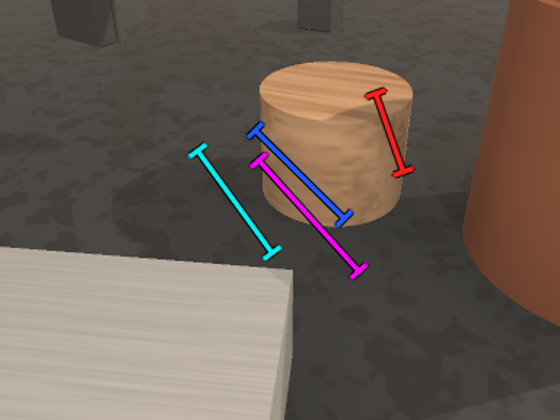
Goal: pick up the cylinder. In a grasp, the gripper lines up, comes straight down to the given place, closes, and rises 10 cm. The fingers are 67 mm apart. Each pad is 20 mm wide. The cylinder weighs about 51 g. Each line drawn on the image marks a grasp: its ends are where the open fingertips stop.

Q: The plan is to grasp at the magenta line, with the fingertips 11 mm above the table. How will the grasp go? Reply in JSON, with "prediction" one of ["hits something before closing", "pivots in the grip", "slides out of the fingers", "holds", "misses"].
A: {"prediction": "hits something before closing"}
